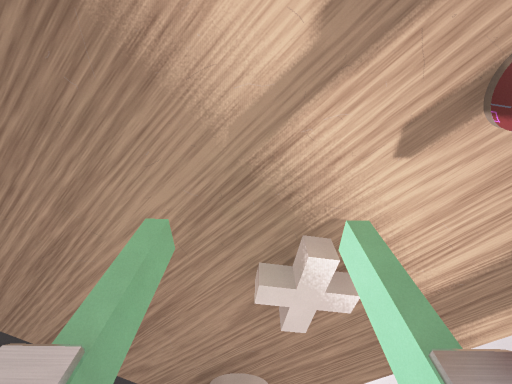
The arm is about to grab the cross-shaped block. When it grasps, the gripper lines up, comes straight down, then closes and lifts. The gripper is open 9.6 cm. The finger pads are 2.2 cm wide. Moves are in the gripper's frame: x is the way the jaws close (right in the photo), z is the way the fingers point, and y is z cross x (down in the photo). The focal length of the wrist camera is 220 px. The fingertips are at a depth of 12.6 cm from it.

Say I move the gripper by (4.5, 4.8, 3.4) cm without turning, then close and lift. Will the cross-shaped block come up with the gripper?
Yes
